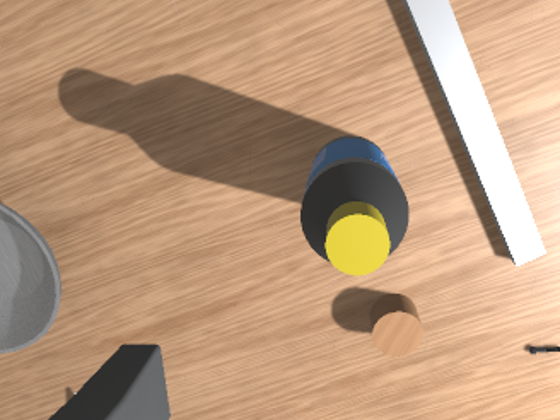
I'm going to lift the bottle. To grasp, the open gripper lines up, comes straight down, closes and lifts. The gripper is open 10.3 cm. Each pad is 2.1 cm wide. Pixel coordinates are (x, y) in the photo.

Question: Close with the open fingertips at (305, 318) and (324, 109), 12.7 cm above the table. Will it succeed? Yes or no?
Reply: No
